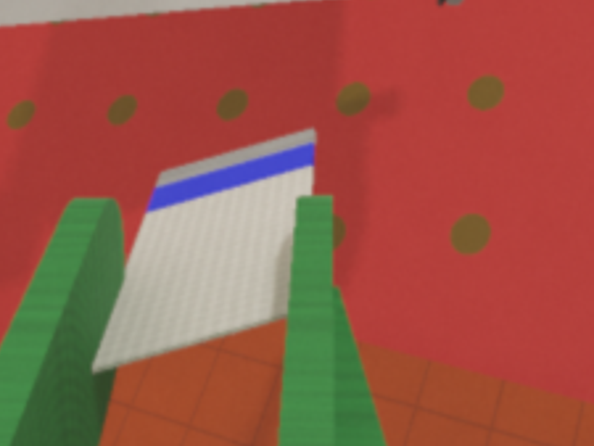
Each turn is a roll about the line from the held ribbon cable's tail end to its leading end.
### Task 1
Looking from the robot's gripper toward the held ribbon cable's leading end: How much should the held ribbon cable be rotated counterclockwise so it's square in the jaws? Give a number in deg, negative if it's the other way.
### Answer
-16
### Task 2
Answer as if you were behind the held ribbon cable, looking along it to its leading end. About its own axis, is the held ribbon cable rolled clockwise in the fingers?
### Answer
No
